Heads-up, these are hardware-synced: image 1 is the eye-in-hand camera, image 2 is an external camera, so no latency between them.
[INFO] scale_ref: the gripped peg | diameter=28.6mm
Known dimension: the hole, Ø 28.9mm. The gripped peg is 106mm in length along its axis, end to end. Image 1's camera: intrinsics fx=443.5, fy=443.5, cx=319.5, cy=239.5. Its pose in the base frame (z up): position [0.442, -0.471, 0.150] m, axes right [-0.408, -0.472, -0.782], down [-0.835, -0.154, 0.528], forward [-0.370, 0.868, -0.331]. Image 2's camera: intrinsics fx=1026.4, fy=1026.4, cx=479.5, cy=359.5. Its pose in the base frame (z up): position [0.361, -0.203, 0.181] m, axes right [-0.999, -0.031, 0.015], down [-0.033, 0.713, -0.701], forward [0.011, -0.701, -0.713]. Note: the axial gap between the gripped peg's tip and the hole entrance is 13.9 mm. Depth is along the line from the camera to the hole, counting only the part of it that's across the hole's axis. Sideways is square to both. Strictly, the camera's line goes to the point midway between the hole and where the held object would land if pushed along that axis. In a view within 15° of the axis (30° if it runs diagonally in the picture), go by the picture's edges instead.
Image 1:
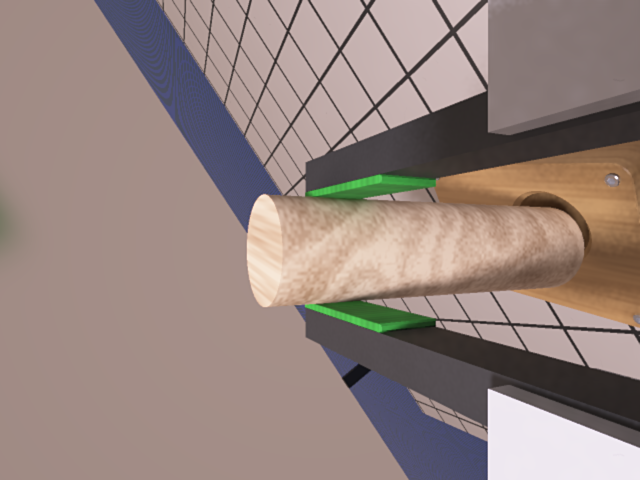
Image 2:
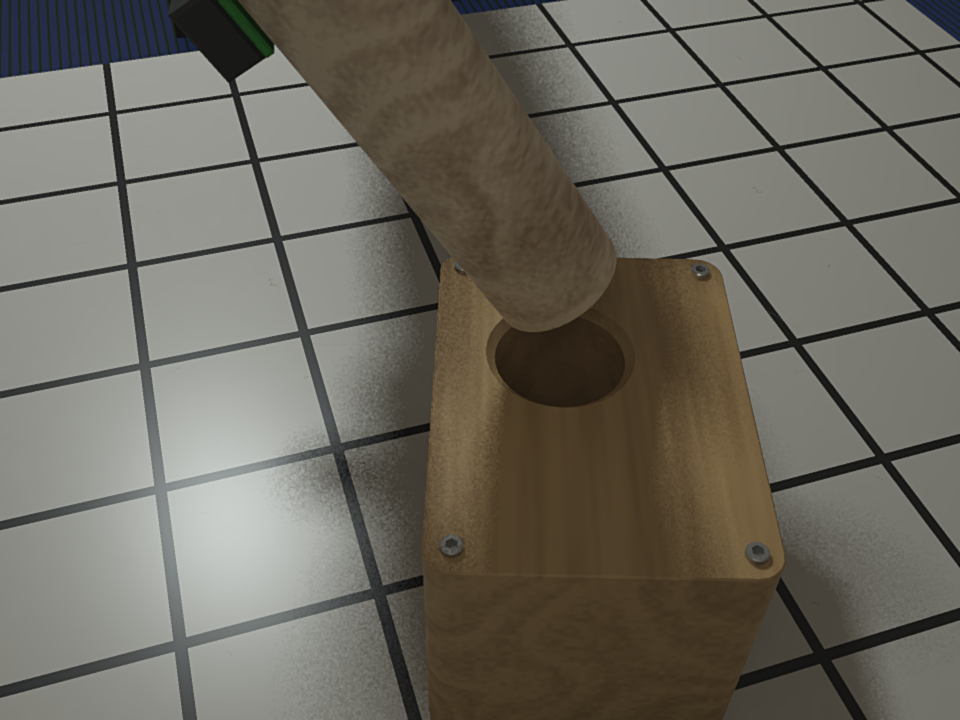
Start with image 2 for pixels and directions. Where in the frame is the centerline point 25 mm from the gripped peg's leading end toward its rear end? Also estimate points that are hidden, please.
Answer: [498, 201]
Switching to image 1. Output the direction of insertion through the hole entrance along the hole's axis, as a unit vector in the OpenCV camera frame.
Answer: [0.78, -0.53, 0.33]
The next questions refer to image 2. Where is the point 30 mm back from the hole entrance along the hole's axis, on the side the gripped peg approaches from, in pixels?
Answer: [571, 245]
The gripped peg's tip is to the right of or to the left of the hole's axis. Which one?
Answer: Left
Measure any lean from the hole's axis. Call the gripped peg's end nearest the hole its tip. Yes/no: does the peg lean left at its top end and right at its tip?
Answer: yes
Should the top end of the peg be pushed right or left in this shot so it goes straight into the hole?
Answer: Right.
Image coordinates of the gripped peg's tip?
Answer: [556, 278]
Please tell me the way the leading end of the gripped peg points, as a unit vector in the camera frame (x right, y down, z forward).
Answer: [0.52, 0.57, 0.64]
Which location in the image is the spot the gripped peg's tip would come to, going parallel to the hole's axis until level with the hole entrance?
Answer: [552, 325]
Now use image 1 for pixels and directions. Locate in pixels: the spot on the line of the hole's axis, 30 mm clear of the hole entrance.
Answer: [498, 270]
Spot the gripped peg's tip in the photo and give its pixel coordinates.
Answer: [545, 247]
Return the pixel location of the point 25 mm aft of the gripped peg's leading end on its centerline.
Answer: [494, 248]
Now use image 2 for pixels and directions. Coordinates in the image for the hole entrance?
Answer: [560, 352]
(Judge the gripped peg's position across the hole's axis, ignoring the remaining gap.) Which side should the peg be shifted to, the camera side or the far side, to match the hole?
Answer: The camera side, 8.3 mm.
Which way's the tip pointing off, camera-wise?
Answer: Away from the camera.
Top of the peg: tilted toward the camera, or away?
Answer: Toward
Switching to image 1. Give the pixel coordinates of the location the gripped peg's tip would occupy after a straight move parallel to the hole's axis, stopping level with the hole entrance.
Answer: [568, 227]
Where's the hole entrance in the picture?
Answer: [548, 228]
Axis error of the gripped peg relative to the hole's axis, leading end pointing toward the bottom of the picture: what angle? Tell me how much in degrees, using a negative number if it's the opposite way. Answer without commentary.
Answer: 25
